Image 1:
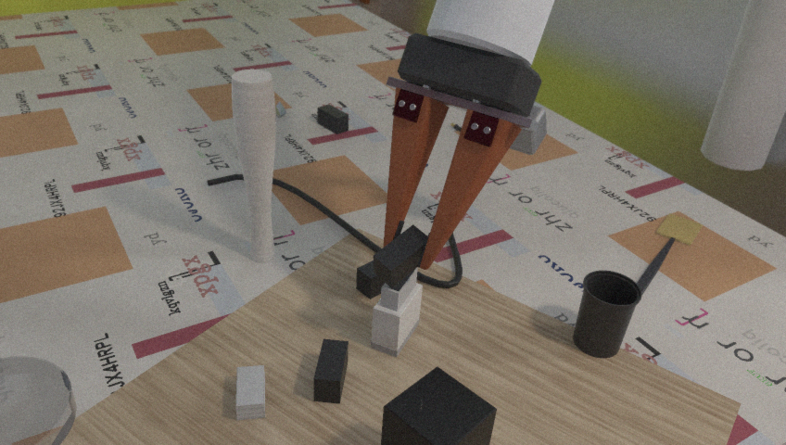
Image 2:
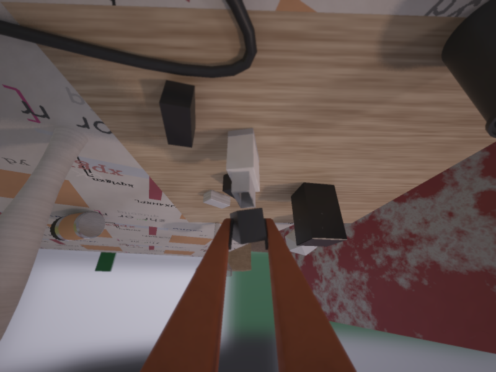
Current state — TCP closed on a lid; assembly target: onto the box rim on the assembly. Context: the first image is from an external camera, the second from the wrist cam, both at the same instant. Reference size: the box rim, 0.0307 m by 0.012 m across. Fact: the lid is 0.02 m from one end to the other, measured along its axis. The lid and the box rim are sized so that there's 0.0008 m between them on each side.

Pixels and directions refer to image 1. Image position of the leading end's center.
(402, 265)

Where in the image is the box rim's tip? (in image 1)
(399, 277)

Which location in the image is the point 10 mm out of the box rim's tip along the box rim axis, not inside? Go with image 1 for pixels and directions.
(400, 265)

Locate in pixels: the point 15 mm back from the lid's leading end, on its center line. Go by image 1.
(402, 251)

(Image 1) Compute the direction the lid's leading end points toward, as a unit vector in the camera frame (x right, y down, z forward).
[0.01, 0.61, 0.79]

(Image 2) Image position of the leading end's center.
(244, 210)

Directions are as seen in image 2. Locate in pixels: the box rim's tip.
(244, 200)

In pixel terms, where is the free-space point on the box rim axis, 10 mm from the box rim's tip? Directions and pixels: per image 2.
(244, 213)

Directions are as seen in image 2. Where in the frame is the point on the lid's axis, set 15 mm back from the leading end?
(246, 232)

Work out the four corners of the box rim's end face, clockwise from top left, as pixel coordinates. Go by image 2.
(231, 191), (249, 190), (255, 207), (240, 208)

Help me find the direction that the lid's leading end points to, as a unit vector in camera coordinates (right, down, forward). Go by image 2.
[-0.13, -0.98, 0.17]

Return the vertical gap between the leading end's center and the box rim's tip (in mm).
8.7 mm

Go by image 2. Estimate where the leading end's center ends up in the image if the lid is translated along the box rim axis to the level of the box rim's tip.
(244, 199)

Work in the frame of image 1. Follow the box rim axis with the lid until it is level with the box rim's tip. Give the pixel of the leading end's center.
(401, 275)

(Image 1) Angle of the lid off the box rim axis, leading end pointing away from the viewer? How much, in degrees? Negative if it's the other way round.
+19

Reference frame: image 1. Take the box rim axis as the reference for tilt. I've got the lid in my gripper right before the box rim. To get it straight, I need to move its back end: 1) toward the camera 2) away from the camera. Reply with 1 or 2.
2

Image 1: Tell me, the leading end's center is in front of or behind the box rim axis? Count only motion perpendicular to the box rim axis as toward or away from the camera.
Behind

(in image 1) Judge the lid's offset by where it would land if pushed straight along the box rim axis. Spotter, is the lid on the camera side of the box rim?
No

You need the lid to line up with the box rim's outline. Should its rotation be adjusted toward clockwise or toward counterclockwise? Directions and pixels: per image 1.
It should be adjusted toward counterclockwise.

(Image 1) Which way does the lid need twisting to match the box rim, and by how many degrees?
Counterclockwise, 21°

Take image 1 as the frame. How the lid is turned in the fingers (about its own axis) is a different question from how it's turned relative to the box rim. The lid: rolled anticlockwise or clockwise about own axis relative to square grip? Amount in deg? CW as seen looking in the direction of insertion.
Clockwise, 13 degrees

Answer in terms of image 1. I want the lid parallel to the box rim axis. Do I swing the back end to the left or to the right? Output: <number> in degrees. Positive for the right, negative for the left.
+3

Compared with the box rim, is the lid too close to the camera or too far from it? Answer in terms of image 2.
Too close

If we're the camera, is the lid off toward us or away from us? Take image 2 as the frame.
toward us
